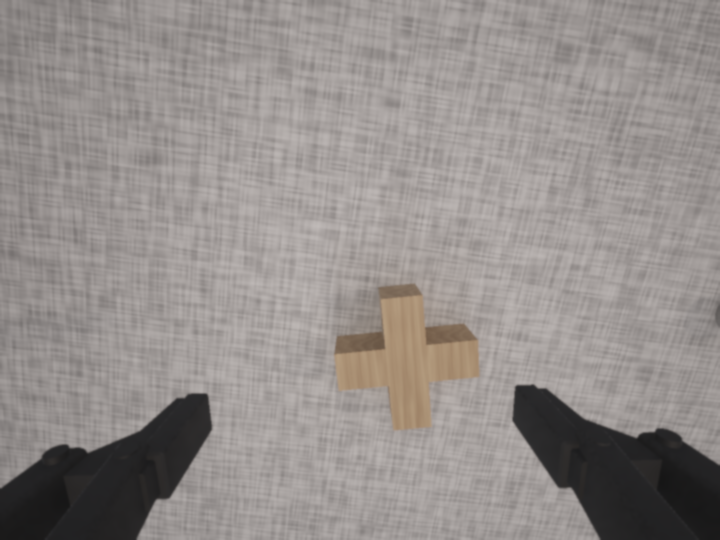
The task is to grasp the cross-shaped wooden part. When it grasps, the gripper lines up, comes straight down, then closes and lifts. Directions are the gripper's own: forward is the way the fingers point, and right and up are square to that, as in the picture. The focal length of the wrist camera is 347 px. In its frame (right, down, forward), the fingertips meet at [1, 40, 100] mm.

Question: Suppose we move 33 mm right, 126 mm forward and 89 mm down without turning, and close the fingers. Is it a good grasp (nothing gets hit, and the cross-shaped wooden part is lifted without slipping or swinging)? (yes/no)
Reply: no

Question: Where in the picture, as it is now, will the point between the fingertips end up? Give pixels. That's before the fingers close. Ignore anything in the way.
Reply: [409, 412]
